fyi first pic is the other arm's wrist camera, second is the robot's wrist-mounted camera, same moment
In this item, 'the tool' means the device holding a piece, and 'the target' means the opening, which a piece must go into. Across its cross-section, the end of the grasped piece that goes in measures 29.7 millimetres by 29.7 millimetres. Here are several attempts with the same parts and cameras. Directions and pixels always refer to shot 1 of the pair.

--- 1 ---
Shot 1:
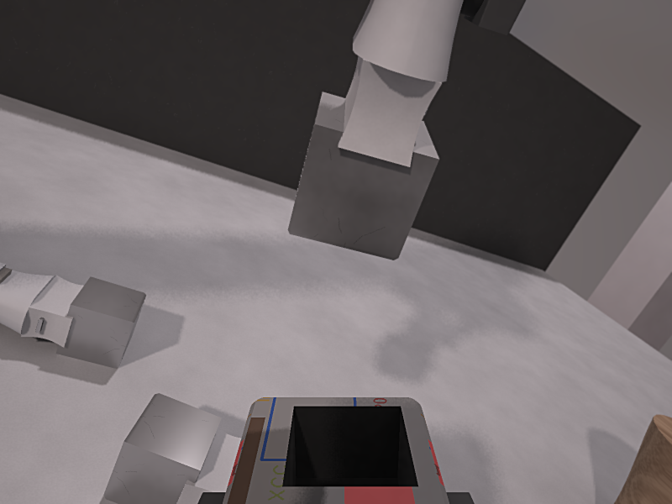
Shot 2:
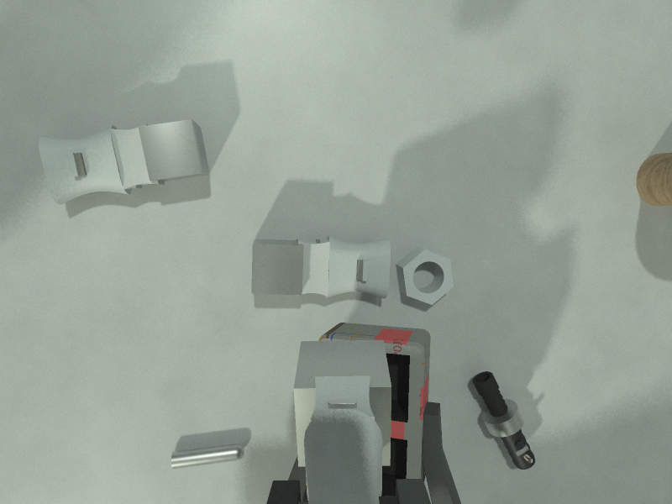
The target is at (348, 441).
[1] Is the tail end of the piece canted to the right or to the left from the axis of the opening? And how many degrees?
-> Right, 16°

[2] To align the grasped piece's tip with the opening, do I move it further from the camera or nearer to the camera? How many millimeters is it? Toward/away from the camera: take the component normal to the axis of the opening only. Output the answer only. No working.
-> Nearer, 23 mm
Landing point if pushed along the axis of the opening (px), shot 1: (342, 394)

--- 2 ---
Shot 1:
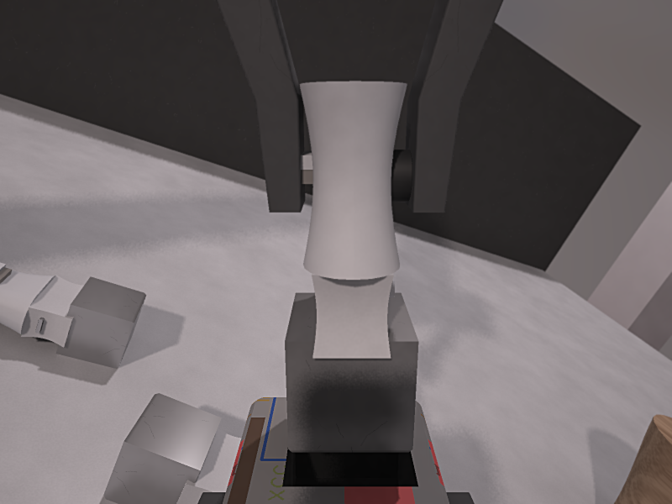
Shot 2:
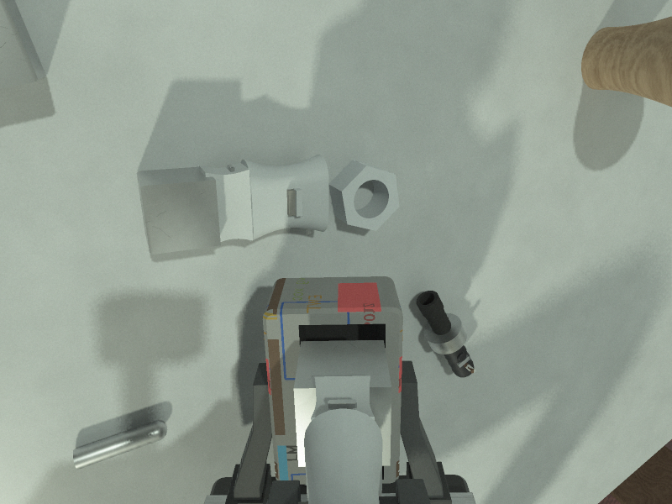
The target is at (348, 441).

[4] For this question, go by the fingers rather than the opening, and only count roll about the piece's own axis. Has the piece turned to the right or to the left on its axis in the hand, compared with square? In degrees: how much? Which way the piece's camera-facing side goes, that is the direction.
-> 0°

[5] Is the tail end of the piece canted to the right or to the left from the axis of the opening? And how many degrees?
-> 0°

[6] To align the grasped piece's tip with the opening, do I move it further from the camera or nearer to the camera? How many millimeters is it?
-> 0 mm
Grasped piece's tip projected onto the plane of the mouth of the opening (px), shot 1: (348, 441)

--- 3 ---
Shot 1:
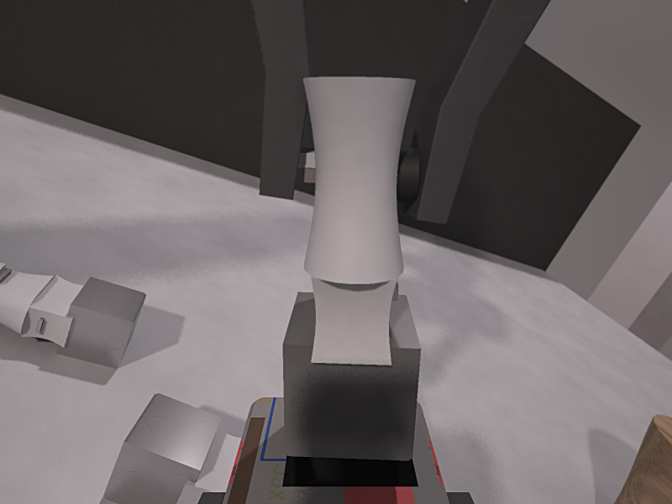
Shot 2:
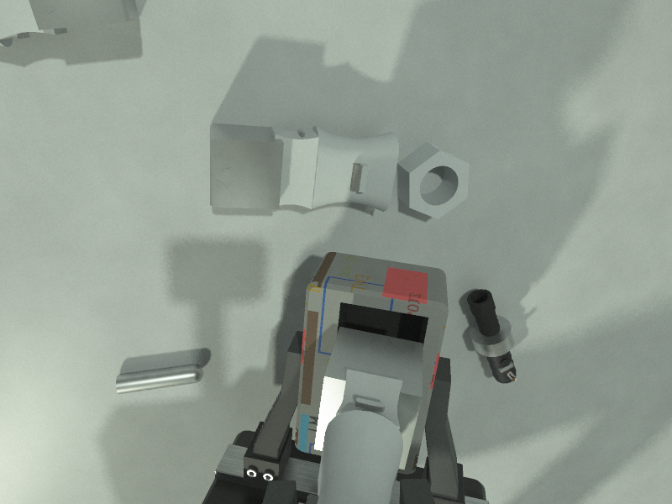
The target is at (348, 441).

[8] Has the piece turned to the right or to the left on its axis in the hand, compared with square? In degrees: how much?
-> Left, 8°

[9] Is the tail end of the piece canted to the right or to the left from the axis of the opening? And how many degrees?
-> Right, 1°

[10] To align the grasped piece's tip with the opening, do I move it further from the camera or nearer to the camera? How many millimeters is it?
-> Further, 3 mm
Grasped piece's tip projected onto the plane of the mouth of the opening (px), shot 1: (348, 448)

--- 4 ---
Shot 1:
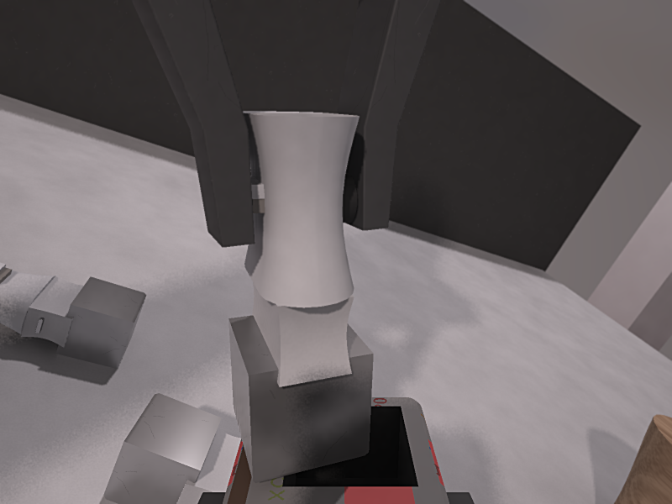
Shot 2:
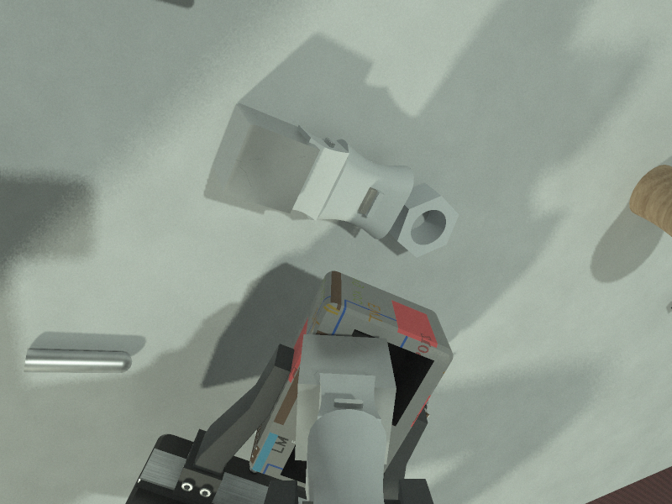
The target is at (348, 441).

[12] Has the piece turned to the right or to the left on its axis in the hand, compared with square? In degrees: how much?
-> Left, 5°

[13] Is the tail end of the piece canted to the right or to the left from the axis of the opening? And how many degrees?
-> Right, 1°

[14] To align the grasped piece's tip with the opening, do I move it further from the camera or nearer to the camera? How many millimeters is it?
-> Nearer, 1 mm
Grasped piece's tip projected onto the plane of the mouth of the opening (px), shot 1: (297, 440)
